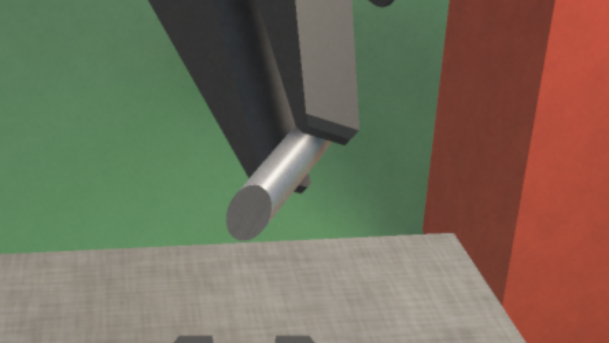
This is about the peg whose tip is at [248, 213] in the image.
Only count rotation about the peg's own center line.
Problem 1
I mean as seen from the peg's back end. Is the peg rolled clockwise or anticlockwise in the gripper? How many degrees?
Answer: 9° clockwise

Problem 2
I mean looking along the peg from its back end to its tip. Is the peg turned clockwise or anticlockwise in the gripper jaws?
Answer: Clockwise
